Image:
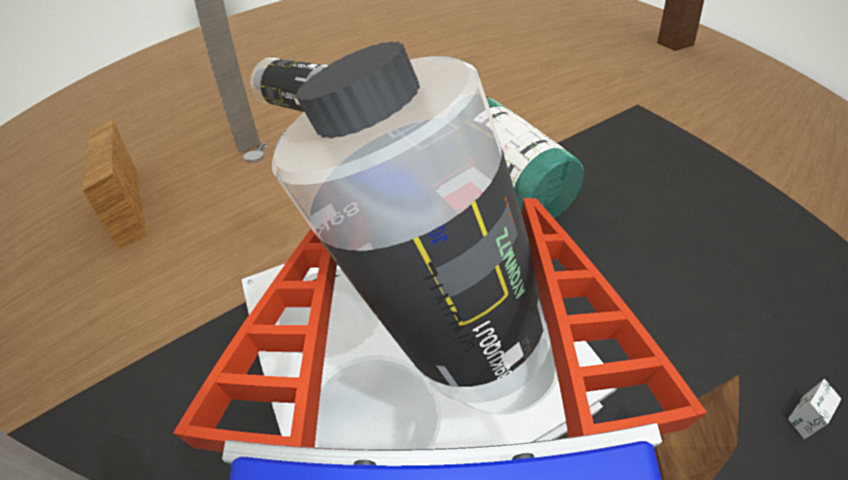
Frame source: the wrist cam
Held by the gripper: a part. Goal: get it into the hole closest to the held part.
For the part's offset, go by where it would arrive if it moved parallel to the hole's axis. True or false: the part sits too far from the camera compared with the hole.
False
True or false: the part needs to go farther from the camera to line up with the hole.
True
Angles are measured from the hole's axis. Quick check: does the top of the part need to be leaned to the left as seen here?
No.
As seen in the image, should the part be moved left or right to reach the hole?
Right
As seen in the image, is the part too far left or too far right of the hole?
Too far left
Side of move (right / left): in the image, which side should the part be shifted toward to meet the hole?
Right
